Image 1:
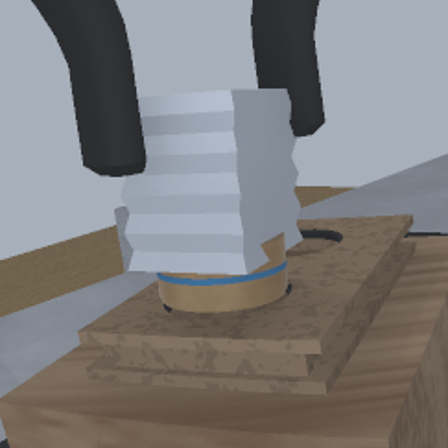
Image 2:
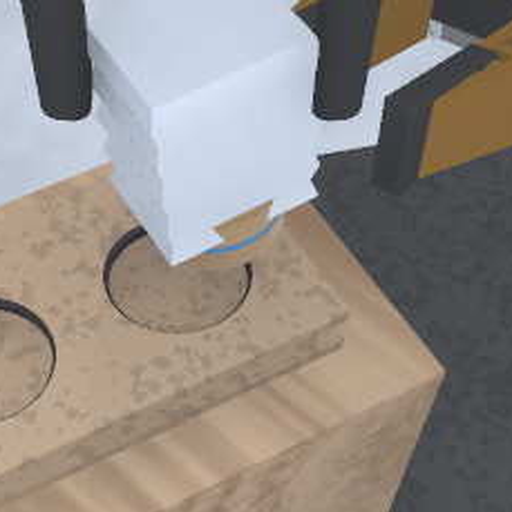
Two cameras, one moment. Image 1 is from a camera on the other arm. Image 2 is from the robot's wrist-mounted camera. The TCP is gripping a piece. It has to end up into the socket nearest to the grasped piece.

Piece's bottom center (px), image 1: (224, 294)
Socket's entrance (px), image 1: (227, 295)
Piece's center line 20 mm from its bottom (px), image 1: (214, 182)
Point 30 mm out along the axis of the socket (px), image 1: (204, 139)
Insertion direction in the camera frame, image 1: [0.11, 0.98, 0.15]
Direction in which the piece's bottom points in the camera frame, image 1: [0.06, 0.99, 0.09]
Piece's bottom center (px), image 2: (215, 219)
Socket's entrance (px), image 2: (177, 273)
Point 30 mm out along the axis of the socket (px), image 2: (172, 126)
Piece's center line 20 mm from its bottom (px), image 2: (206, 122)
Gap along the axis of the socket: 3.5 mm
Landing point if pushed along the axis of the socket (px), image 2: (215, 234)
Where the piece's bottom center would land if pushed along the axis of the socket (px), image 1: (227, 313)

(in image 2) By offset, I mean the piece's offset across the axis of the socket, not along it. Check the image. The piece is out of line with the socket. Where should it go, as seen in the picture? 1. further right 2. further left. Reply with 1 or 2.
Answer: 2

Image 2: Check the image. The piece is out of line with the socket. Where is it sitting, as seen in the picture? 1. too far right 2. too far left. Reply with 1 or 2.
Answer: 1

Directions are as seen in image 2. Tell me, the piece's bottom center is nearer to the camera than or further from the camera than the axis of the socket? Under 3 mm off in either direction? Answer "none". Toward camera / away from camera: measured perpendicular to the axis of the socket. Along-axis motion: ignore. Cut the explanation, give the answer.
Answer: Further

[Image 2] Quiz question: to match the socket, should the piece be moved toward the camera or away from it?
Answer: Toward it

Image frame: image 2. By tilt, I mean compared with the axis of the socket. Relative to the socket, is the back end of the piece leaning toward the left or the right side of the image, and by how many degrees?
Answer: Toward the left side, 5 degrees
